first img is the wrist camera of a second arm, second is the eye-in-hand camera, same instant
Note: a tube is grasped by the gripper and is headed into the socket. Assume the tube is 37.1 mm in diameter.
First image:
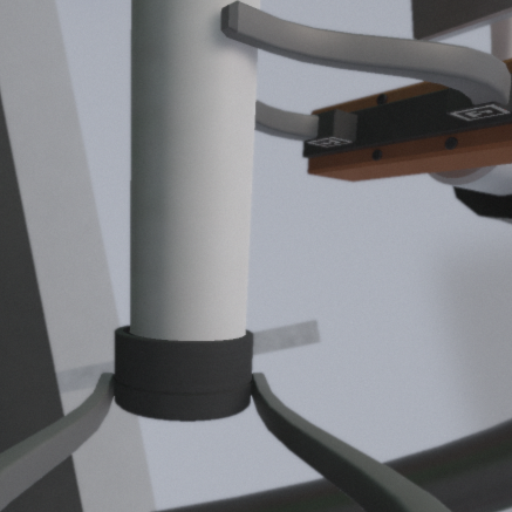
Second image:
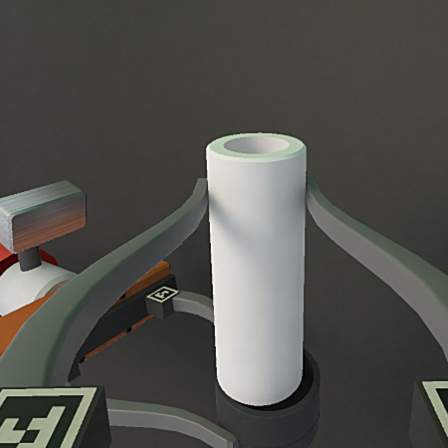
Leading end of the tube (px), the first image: (187, 331)
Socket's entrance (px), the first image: (184, 330)
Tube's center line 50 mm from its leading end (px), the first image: (191, 169)
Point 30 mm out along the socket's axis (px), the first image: (186, 237)
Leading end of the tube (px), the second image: (259, 370)
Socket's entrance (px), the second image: (267, 372)
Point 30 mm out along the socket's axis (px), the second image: (267, 313)
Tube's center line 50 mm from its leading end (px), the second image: (258, 268)
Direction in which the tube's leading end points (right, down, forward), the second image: [0.01, 0.96, 0.28]
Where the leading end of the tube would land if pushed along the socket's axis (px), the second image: (259, 370)
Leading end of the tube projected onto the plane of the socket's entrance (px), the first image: (187, 332)
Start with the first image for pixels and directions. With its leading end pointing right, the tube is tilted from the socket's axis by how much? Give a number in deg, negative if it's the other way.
0
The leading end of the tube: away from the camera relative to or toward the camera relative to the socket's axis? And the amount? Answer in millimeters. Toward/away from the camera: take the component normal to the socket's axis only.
Toward, 3.4 mm
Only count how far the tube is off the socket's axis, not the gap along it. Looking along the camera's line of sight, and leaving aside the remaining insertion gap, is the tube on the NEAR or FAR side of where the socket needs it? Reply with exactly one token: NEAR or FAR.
NEAR
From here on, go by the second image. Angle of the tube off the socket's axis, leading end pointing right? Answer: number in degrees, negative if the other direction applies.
0
